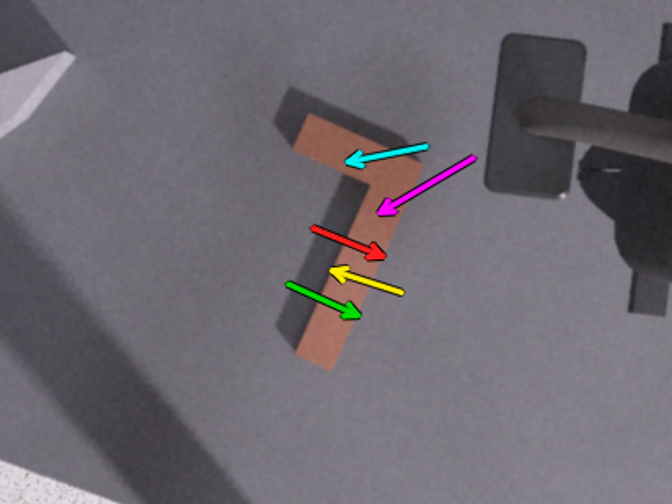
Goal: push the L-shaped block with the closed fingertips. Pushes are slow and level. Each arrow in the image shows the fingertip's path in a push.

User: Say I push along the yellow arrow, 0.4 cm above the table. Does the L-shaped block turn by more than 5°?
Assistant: Yes
